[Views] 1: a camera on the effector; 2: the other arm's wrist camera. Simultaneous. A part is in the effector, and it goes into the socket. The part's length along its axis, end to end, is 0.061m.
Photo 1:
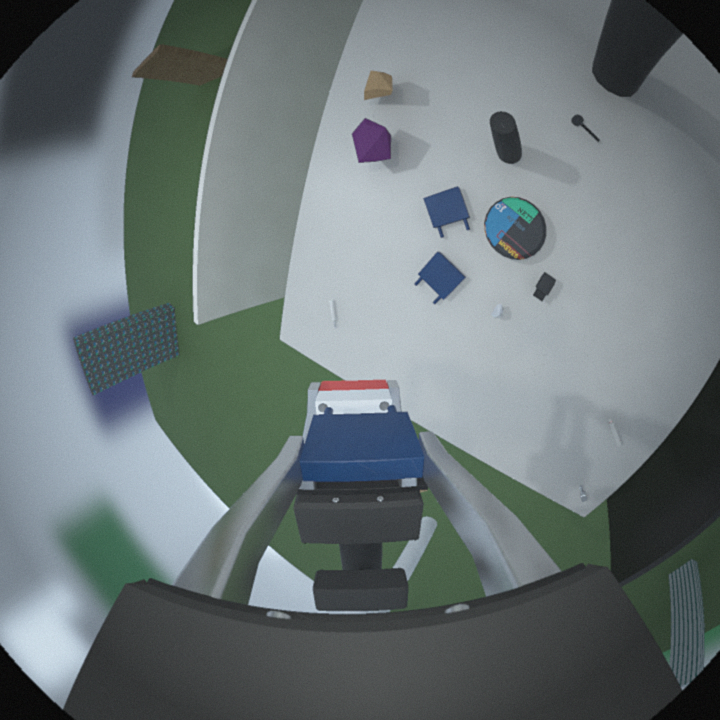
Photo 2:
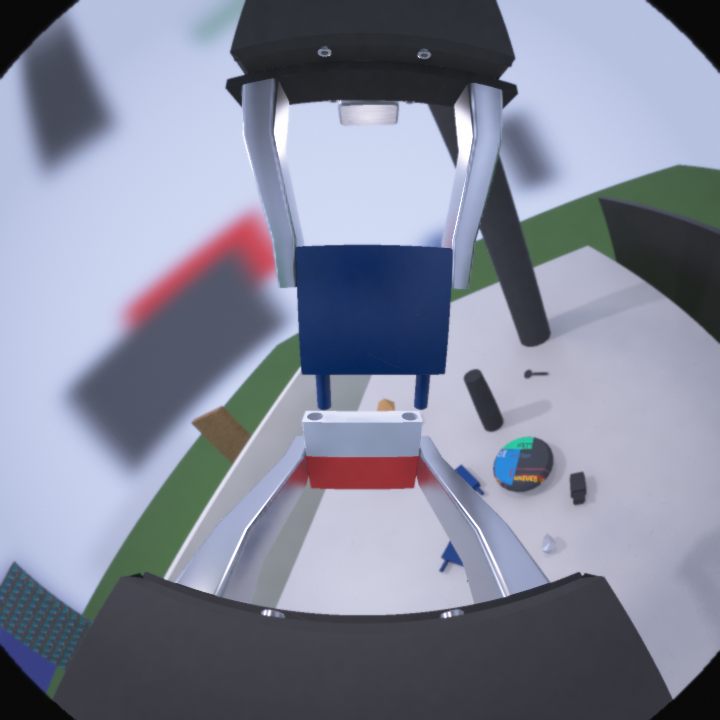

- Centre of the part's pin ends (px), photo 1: [360, 409]
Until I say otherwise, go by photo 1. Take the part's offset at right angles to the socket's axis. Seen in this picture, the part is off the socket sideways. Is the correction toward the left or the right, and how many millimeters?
Toward the left, 4.1 mm
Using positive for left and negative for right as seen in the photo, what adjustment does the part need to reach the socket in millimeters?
+4.1 mm
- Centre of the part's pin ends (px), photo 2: [372, 408]
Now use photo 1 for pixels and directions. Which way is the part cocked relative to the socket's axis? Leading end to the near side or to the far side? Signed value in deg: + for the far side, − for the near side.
+1
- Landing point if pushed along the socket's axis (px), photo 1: [360, 406]
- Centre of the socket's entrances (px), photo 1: [353, 407]
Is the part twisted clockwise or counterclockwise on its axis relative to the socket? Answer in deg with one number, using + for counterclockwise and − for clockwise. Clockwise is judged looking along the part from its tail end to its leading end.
0
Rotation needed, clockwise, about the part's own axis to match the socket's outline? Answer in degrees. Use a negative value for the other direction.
0
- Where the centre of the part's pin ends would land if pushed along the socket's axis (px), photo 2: [372, 416]
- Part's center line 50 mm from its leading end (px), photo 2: [374, 278]
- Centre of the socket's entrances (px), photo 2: [362, 416]
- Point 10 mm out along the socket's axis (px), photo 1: [353, 414]
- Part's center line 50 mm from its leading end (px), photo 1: [361, 456]
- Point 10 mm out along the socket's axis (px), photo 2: [362, 394]
